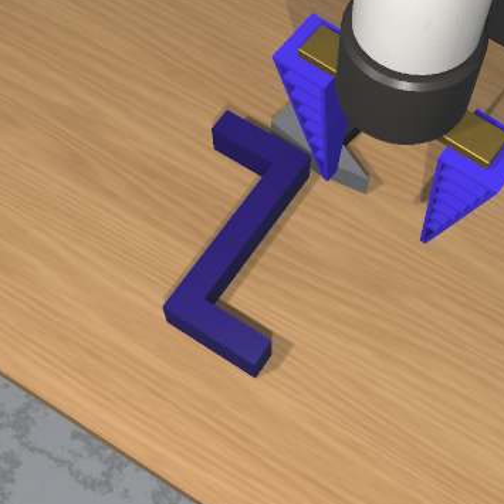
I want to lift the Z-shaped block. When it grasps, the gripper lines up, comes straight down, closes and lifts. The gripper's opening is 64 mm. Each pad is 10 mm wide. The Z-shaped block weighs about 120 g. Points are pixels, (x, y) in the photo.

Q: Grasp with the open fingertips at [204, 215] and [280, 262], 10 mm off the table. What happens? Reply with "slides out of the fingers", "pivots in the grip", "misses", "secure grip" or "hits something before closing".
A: secure grip
